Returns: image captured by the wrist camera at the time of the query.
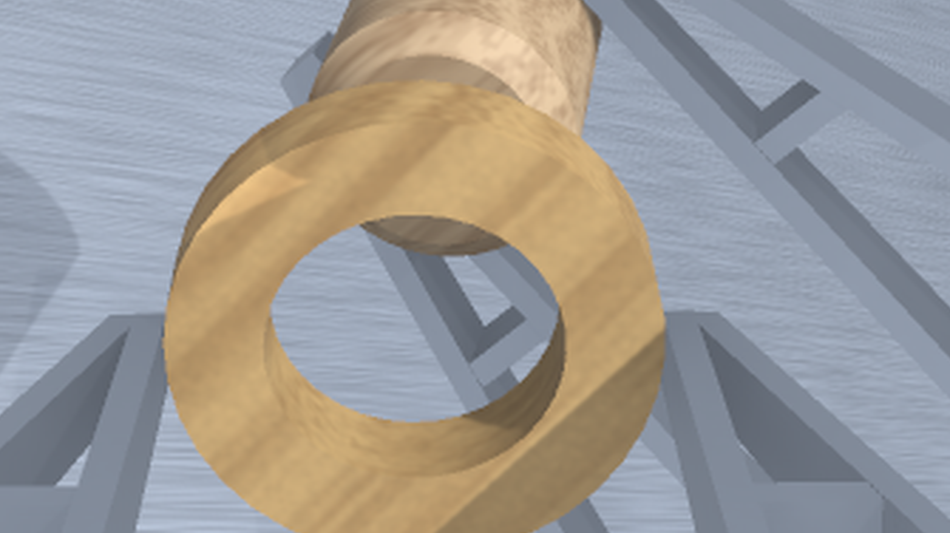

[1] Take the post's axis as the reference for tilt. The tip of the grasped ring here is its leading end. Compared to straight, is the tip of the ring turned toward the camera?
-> No

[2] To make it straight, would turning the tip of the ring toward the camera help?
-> Yes

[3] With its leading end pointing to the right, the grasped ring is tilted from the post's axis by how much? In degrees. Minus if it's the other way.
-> -8

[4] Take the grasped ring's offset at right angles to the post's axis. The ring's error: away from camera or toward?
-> Away from the camera.
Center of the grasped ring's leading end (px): x=414, y=297
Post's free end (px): x=435, y=151
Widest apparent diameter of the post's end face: 213 px
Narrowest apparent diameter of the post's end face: 185 px
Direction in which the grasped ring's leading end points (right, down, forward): [-0.01, -0.39, 0.92]
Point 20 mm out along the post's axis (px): x=380, y=326
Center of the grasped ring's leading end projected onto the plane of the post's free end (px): x=420, y=277
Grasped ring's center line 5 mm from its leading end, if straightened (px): x=401, y=341
